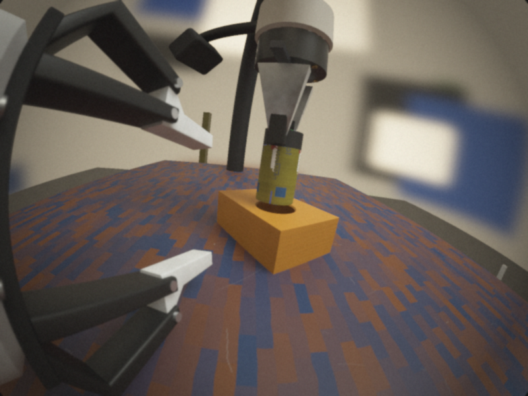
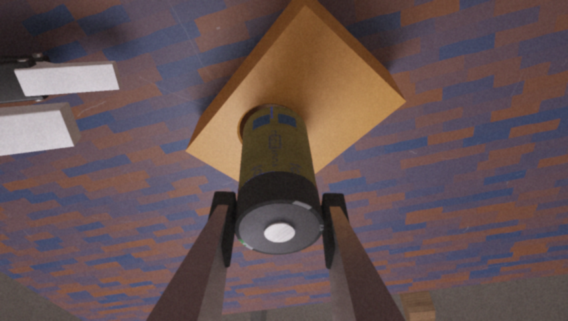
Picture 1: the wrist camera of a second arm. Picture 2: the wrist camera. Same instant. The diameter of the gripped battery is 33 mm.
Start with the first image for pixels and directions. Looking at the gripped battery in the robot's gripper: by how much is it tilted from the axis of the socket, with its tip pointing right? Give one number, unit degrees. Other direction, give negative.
-1
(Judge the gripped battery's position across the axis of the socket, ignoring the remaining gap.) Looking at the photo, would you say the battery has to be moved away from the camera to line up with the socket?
No
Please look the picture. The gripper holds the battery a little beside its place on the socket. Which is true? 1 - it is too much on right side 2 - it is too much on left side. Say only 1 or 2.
2
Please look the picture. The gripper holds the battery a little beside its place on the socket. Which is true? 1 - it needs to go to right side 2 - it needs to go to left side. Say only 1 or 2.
1
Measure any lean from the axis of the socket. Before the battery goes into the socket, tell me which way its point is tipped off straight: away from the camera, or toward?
Toward
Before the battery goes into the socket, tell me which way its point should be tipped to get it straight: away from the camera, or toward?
Away
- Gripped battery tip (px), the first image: [274, 200]
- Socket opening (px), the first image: [275, 206]
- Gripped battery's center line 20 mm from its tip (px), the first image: [277, 178]
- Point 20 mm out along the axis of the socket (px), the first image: [279, 184]
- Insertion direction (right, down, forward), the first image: [-0.12, 0.96, 0.27]
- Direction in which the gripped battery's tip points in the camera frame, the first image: [-0.14, 0.97, 0.21]
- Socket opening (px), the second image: [270, 133]
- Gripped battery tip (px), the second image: [275, 133]
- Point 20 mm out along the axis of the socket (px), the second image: [268, 156]
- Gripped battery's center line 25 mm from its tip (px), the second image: [276, 165]
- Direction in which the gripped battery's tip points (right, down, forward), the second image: [-0.05, -0.65, 0.76]
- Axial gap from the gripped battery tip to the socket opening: 4 mm
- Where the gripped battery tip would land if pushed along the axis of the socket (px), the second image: [275, 129]
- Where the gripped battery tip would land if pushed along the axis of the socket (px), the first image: [273, 205]
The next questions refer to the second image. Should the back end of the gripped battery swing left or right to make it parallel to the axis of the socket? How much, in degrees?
4° left
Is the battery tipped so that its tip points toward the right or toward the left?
Its tip points toward the left.
